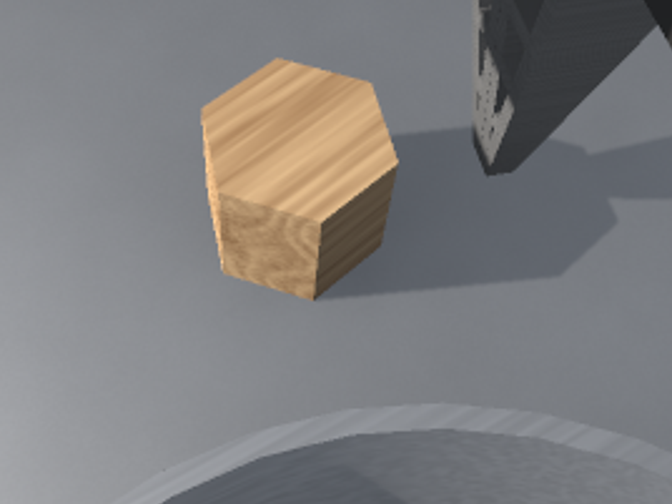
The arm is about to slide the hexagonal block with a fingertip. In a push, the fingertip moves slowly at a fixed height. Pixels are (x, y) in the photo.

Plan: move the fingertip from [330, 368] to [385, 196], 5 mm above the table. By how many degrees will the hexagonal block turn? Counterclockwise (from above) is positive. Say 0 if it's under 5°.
57
